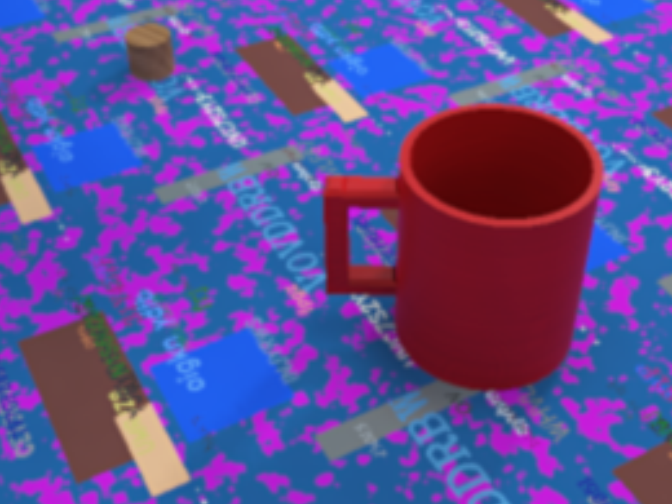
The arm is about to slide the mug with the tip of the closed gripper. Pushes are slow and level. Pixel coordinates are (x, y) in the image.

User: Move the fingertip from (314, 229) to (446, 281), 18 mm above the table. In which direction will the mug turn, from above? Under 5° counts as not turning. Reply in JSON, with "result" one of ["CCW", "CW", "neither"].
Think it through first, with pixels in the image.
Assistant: In the image, it goes mostly right.
The center of mass is at (474, 257). Projected to the push's height, it's at (471, 291).
The push's line passes through the center of mass.
Pushing right, through the center of mass, slides it with almost no turn.
Answer: {"result": "neither"}
